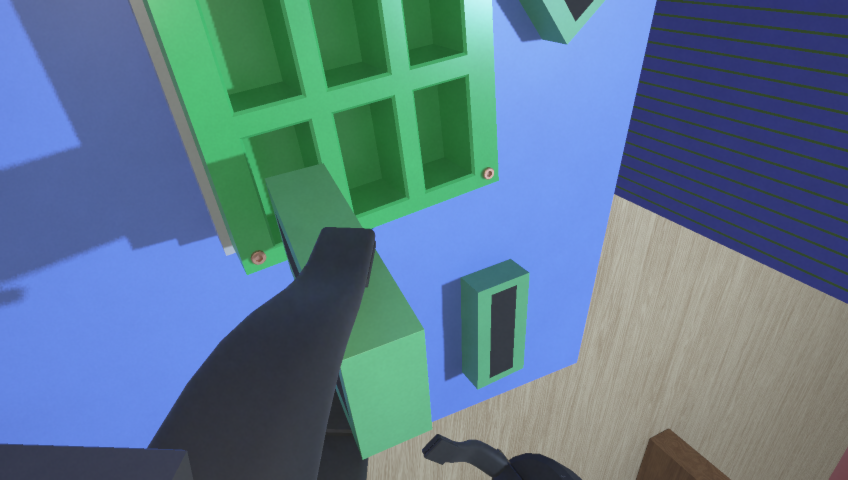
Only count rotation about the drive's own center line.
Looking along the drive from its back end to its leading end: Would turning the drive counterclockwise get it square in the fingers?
no
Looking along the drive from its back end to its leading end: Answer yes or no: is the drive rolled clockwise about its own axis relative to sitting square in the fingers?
no
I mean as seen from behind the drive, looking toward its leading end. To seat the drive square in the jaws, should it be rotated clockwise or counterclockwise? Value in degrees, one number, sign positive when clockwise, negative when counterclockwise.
10
